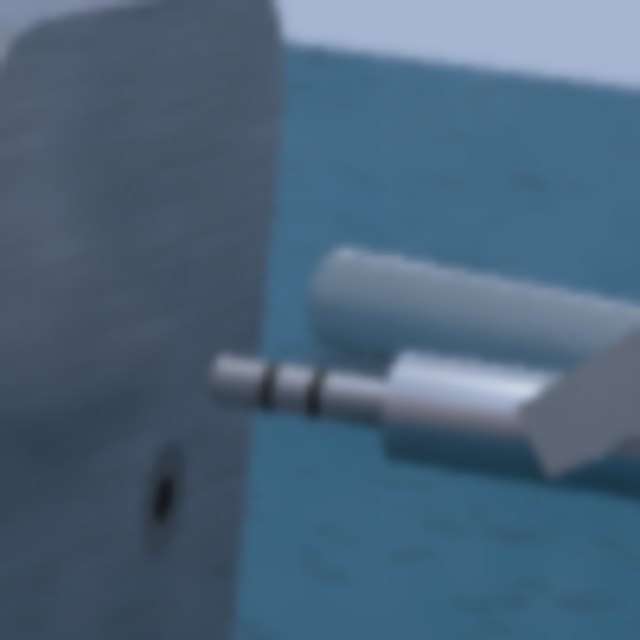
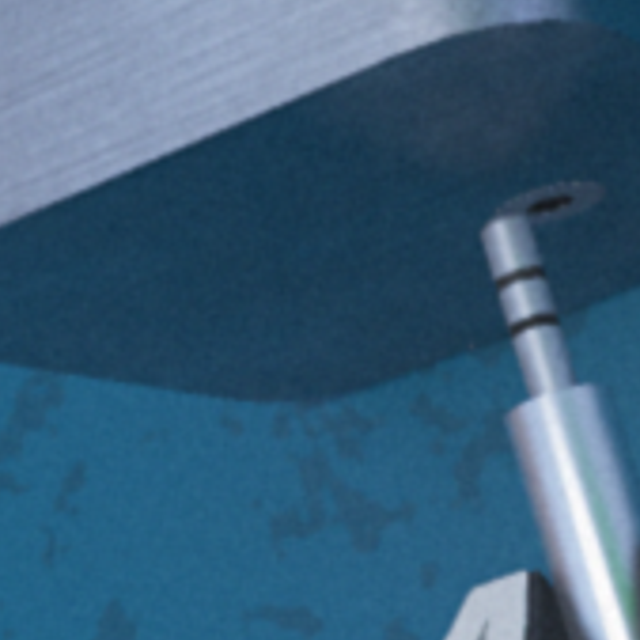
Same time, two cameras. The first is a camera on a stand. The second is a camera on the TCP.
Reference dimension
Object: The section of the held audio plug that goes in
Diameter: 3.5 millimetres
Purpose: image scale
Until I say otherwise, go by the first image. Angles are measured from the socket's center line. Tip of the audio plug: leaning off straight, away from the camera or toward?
Toward

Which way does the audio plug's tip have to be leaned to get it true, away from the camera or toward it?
Away

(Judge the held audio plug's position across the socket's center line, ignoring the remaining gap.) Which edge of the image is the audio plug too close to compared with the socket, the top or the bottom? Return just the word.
top

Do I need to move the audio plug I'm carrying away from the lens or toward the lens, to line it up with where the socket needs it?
I need to move it away from the lens.

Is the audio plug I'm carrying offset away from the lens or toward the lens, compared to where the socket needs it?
It's offset toward the lens.
